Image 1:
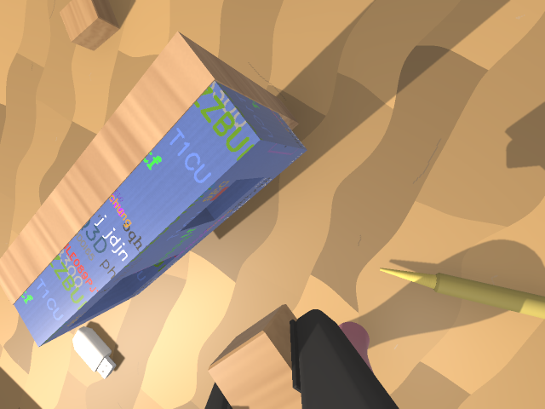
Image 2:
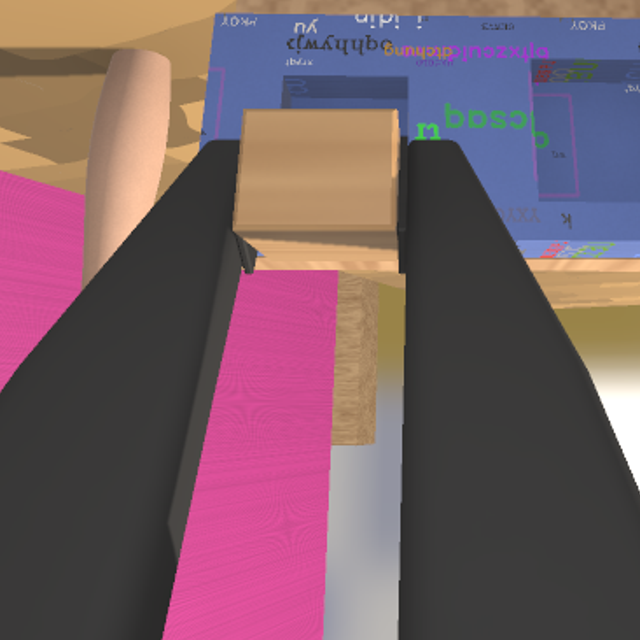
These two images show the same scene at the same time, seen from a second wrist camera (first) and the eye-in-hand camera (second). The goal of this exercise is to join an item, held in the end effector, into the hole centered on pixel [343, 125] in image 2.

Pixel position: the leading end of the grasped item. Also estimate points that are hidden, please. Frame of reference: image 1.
(247, 334)
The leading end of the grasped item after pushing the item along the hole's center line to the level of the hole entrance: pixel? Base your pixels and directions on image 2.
(352, 253)
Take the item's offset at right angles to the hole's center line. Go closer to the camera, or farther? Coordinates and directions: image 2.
Farther.
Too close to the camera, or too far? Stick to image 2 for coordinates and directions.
Too close.
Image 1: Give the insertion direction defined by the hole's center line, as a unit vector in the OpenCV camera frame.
[-0.59, -0.79, 0.13]
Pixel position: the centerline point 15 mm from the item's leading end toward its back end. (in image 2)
(326, 187)
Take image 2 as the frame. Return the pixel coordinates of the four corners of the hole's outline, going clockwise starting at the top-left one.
(283, 75), (408, 76), (407, 179), (275, 178)
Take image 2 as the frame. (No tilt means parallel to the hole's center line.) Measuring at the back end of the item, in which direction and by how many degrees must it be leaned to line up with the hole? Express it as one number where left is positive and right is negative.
-2°
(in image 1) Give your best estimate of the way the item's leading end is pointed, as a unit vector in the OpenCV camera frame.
[-0.60, -0.78, 0.16]
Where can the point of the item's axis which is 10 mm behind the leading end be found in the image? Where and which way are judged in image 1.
(272, 368)
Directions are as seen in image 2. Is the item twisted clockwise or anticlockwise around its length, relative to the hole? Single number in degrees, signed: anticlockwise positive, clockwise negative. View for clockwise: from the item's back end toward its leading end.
0
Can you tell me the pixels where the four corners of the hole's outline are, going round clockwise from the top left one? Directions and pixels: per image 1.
(179, 231), (236, 179), (264, 177), (214, 220)
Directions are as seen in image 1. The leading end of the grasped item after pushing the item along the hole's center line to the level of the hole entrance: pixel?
(169, 220)
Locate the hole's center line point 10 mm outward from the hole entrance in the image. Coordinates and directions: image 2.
(340, 108)
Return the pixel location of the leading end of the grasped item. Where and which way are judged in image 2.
(338, 210)
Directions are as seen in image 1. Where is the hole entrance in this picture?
(224, 202)
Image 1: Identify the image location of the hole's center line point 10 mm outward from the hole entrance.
(241, 226)
